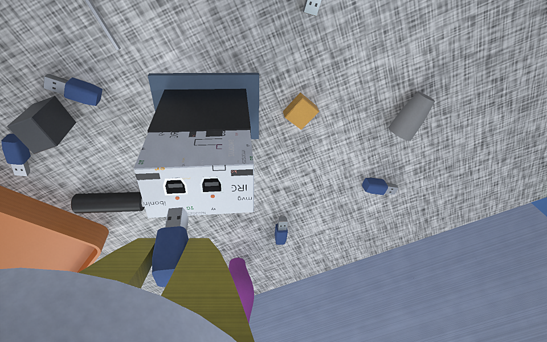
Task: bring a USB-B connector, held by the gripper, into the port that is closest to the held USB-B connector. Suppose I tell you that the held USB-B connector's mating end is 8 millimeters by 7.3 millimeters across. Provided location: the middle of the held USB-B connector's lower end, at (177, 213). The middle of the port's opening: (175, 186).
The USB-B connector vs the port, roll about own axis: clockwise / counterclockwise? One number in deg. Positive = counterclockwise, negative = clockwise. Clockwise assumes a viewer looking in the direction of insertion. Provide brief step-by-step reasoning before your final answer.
Across its tip, its midline runs from (167, 214) to (187, 212)
Matched to the port, that would run from (167, 213) to (187, 212)
So it's rolled about 2° counterclockwise
Answer: 2
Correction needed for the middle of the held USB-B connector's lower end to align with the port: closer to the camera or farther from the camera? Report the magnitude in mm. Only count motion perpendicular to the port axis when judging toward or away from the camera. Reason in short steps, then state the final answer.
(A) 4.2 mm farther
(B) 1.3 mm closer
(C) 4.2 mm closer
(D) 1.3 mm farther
Tip at (177, 213), port at (175, 186)
Gap along the axis ≈ 18.1 mm
Pushed straight in, it lands at (182, 185)
Its miss has a component of 2.1 px closer to the camera
Scale that way ≈ 1.65 px/mm
Offset = 2.1 / 1.65 = 1.3 mm
Answer: D
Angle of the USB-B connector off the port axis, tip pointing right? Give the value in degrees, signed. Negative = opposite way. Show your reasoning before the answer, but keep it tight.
Tip at (177, 213)
30 mm back along its center line: (168, 278)
If it were straight, that would be at (166, 274)
The difference has a component of 2.7 px right
At about 3.01 px/mm, that's 2.7 / 3.01 = 0.9 mm
Its rear end leans asin(0.9 / 30) = 2° that way, so its tip points left
Answer: -2
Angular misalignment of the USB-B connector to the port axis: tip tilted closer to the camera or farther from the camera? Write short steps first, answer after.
Tip at (177, 213)
30 mm back along its center line: (168, 278)
If it were straight, that would be at (166, 274)
The difference has a component of 3.6 px farther from the camera
At about 1.77 px/mm, that's 3.6 / 1.77 = 2.0 mm
Its rear end leans asin(2.0 / 30) = 4° that way, so its tip points closer to the camera
Answer: Closer
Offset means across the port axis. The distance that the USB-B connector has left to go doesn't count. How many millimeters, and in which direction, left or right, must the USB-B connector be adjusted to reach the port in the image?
3.1 mm, left
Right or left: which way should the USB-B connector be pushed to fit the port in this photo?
It should be pushed to the left.
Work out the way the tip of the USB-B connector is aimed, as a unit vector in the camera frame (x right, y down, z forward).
[-0.12, -0.65, 0.75]
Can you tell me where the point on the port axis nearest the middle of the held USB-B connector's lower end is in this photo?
(169, 214)
